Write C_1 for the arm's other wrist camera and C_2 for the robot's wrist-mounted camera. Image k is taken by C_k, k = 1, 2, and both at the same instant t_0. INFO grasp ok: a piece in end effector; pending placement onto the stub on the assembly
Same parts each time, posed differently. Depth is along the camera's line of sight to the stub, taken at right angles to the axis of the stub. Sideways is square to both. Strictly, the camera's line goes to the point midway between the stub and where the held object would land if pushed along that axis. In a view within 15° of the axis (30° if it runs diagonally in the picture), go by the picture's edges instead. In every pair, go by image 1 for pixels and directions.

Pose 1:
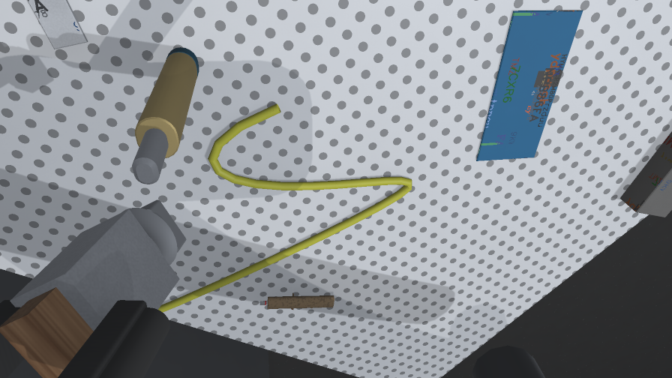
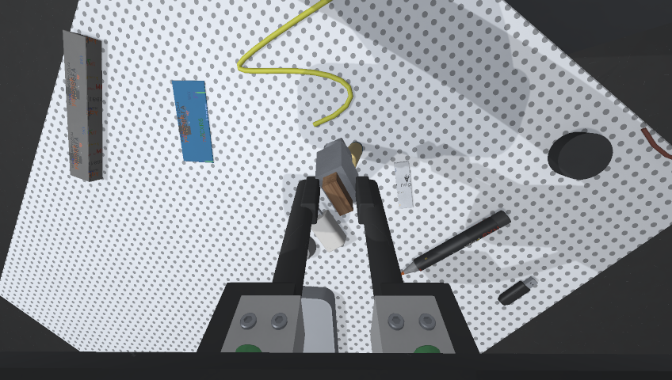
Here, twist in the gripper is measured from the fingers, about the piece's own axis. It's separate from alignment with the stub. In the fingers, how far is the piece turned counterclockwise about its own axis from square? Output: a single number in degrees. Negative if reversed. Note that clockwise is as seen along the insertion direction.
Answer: 27

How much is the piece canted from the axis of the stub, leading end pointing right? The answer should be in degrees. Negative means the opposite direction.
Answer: 14

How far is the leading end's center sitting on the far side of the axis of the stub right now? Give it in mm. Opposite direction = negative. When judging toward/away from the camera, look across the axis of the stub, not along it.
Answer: 12.8

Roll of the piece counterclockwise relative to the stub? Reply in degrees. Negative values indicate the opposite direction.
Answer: 27
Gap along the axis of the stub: 12.1 mm

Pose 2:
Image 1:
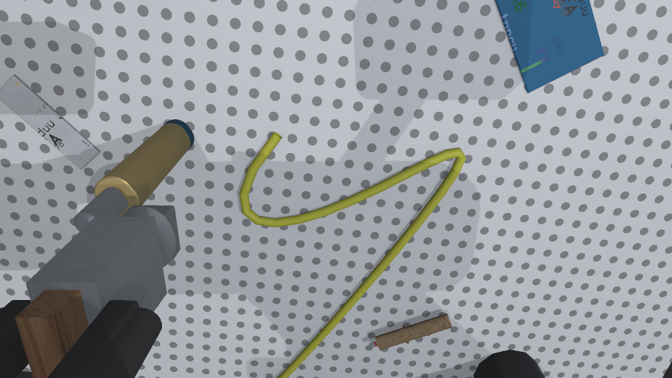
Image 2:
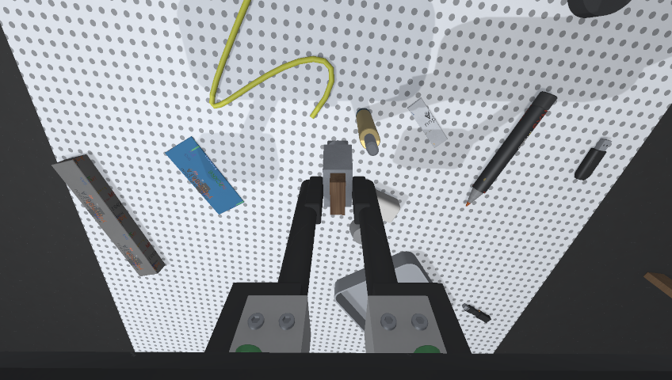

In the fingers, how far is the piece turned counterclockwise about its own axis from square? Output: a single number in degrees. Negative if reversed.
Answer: 0

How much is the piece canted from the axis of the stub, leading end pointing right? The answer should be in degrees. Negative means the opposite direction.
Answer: 4

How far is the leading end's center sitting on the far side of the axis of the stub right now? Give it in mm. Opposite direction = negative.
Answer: -18.2

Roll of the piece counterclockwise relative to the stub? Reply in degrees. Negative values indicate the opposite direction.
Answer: -29
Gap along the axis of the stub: 2.3 mm

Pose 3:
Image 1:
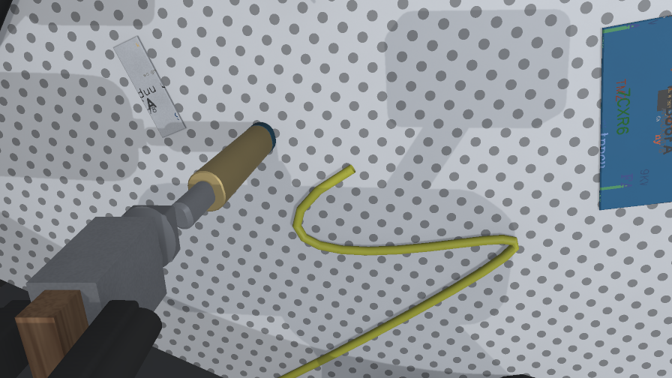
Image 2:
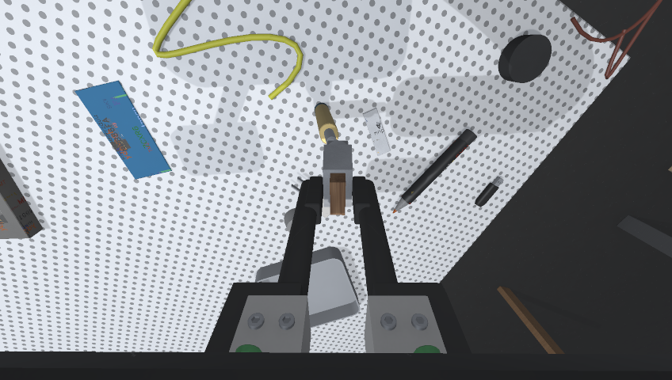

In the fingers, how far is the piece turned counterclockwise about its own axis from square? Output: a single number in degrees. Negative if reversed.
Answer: 0

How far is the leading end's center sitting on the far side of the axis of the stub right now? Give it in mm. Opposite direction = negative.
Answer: 0.8

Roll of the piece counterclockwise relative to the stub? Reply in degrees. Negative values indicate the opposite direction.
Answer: -12
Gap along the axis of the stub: 11.9 mm

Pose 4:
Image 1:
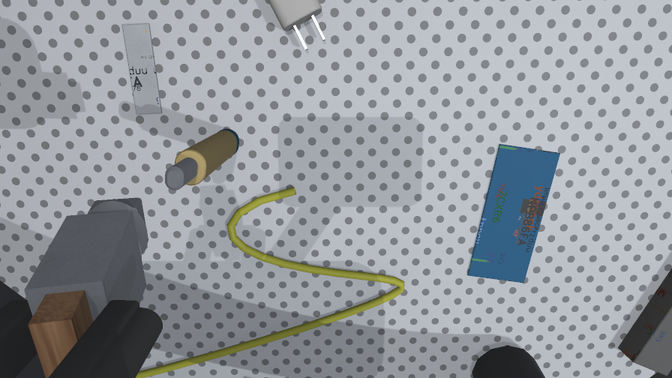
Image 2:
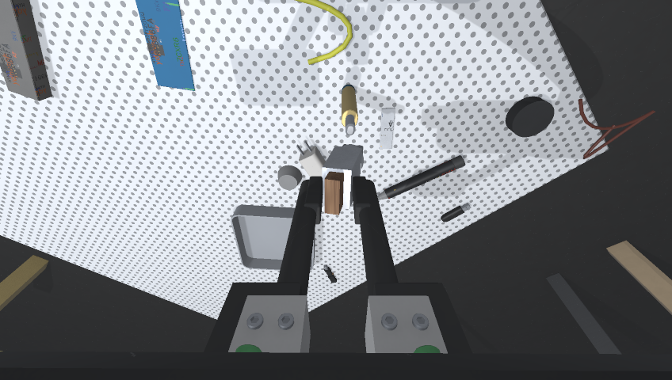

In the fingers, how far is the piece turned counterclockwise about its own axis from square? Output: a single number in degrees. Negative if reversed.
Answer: -1

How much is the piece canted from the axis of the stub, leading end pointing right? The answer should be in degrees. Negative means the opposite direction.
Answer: -12

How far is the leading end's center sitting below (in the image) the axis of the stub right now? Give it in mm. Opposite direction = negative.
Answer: 2.9

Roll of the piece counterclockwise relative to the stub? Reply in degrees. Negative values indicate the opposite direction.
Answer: 8
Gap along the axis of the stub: 51.3 mm

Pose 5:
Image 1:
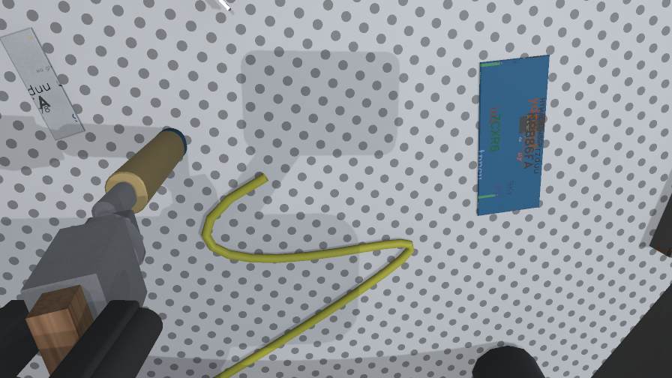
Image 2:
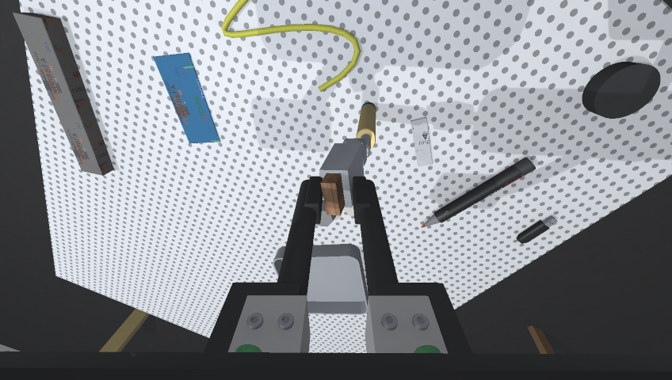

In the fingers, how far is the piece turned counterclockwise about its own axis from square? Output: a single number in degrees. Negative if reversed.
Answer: 7

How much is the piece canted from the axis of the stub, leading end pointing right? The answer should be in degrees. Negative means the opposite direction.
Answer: -8

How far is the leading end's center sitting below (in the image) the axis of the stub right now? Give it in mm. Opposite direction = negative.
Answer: 4.5

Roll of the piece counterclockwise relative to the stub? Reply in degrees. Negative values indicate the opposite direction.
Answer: 1
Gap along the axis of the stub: 6.5 mm

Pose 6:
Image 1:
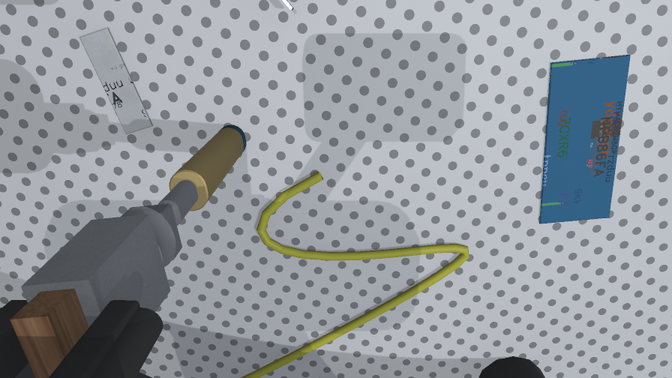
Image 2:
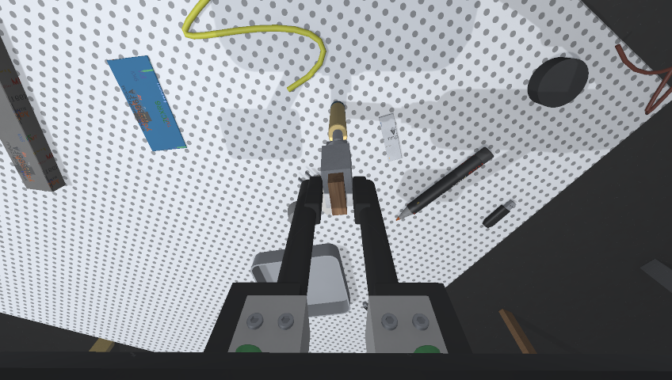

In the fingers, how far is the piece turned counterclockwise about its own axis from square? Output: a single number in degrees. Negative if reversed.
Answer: 6

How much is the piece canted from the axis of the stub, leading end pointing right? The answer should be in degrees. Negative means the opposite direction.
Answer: 0

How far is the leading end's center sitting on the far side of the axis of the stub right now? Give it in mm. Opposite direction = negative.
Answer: 0.0

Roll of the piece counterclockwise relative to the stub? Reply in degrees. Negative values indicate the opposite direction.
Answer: 0
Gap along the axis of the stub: 10.8 mm
